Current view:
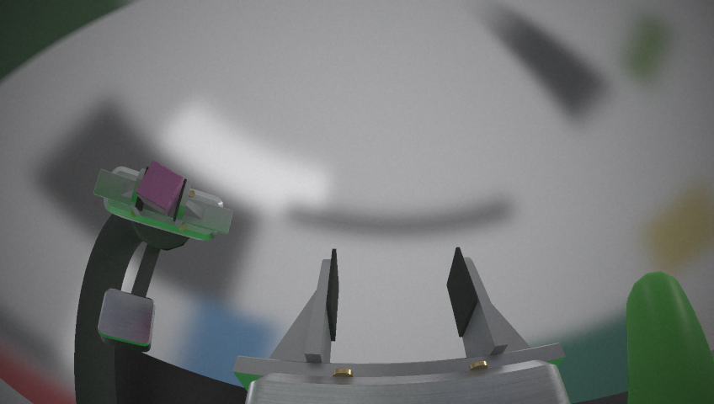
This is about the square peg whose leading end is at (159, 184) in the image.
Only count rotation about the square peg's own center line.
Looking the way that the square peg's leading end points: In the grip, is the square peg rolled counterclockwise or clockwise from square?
counterclockwise
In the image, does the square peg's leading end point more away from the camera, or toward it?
toward
